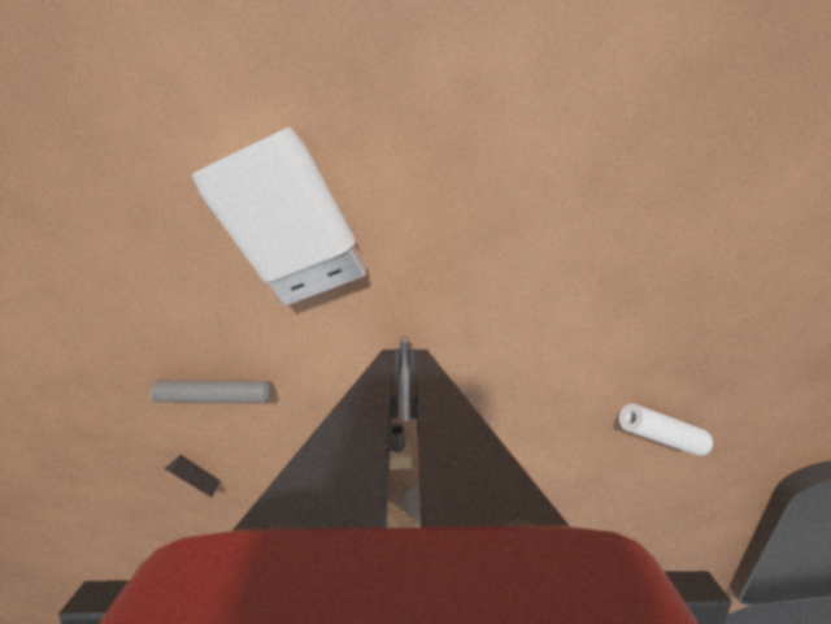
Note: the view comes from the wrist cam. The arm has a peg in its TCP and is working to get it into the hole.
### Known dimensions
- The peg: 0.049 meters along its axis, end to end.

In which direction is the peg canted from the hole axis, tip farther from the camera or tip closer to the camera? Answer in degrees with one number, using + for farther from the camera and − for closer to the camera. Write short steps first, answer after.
If it were straight, the peg would be seen about 40° from end-on
It's seen about 39° from end-on
Its rear end leans 40 - 39 = 1° closer to the camera, so its tip points farther from the camera
So: 1
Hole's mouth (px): [396, 429]
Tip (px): [404, 417]
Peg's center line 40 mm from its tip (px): [404, 354]
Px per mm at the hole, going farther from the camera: 1.7
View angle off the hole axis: 38 degrees
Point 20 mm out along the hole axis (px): [394, 401]
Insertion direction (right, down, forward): [0.02, 0.82, 0.57]
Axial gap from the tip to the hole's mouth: 8.3 mm
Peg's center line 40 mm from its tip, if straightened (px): [401, 353]
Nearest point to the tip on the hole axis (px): [395, 418]
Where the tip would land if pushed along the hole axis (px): [405, 429]
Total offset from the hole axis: 4.5 mm
